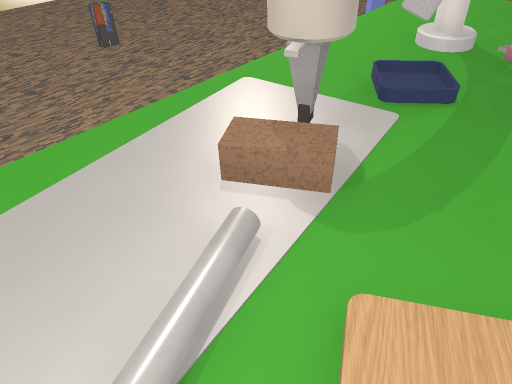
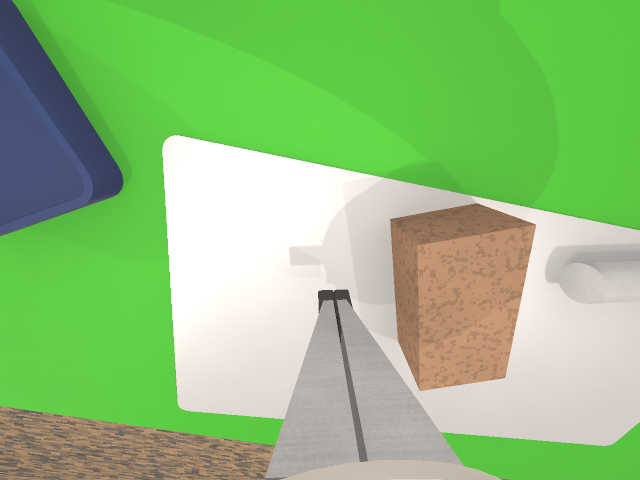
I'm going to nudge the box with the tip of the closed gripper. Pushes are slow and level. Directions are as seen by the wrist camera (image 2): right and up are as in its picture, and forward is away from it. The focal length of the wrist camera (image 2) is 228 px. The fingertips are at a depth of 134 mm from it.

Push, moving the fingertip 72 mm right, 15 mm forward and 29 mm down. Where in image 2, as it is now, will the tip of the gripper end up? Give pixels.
(442, 336)

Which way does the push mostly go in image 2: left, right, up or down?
right

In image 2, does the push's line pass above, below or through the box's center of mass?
Below it

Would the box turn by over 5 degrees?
Yes

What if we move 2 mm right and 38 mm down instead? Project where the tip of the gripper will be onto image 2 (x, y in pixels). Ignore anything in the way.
(336, 362)

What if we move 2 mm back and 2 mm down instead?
(333, 303)

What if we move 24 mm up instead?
(333, 257)

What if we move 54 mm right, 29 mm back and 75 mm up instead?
(455, 151)
